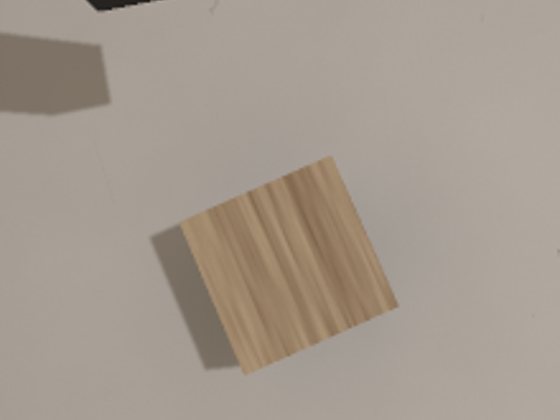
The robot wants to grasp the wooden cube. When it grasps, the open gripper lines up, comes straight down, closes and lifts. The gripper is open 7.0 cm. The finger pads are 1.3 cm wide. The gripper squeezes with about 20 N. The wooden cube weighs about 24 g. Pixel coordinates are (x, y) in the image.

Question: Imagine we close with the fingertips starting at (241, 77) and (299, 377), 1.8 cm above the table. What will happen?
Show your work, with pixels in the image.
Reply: Way in: clear.
The fingers overlap it by 1.6 cm from their tips.
Width at the pads: 3.4 cm
Once gripped, the pads press on it head-on.
Weight: about 24 g
Center of mass: (297, 268), 0.4 cm horizontally from the middle of where it's gripped
The pads can hold that.
Answer: It's held firmly, and lifts cleanly.
